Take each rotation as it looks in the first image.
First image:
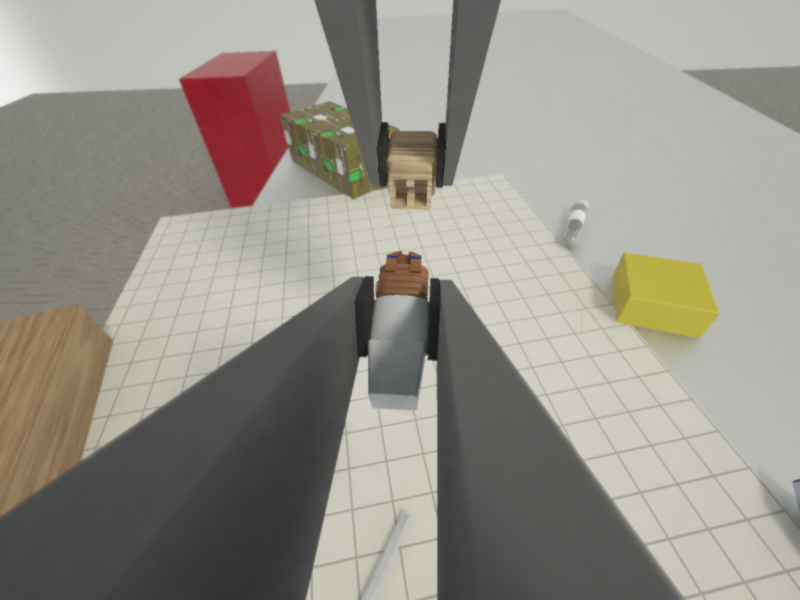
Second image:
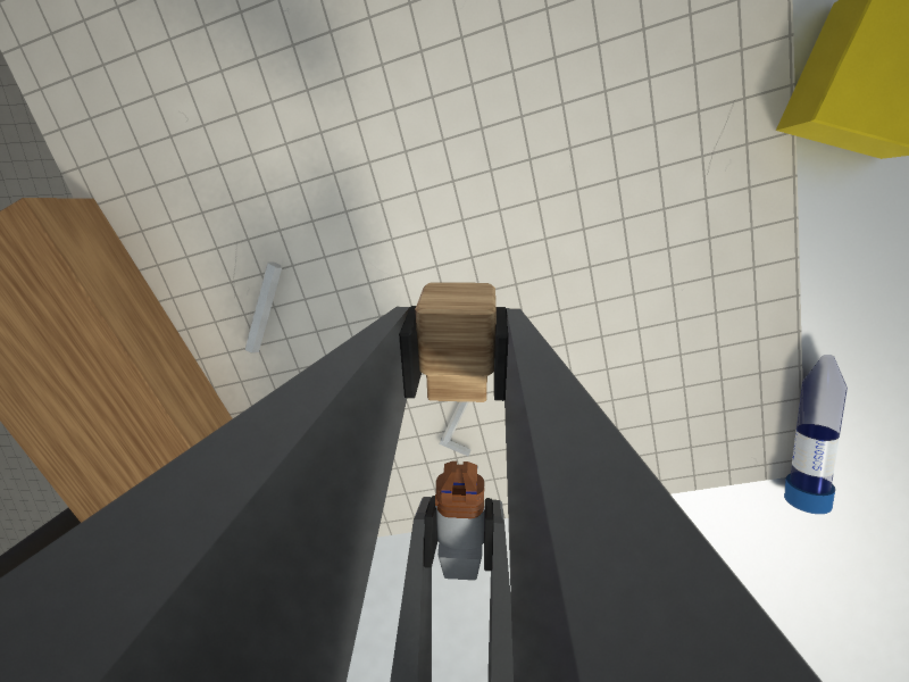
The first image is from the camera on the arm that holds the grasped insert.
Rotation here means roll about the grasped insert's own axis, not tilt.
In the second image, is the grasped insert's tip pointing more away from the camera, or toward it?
toward
